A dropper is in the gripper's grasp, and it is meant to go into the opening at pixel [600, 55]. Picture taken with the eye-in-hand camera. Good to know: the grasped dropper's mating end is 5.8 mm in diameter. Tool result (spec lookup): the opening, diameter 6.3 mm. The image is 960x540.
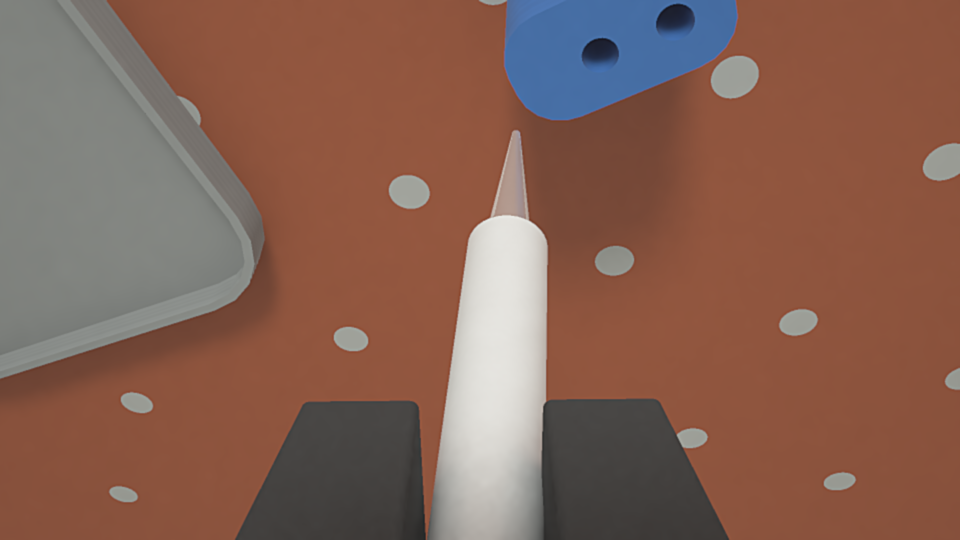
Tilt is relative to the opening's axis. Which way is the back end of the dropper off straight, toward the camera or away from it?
Toward the camera, by 2°.

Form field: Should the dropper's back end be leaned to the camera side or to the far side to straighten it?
The back end should be leaned 2° to the far side.

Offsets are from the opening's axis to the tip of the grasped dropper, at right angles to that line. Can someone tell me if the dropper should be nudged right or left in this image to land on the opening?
It should be nudged right.

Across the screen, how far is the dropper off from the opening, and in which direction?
14 mm to the left

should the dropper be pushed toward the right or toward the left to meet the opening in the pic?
toward the right

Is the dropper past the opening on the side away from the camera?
Yes
